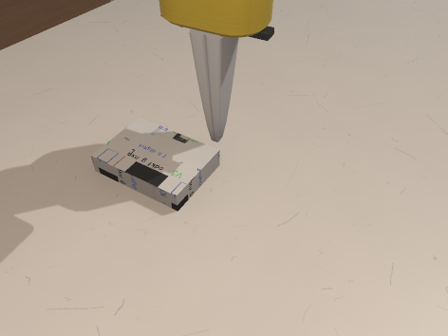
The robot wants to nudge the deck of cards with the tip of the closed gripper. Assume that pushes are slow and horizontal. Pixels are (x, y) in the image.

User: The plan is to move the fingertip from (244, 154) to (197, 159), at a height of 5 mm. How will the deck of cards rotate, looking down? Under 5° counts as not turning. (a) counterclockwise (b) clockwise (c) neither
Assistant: b
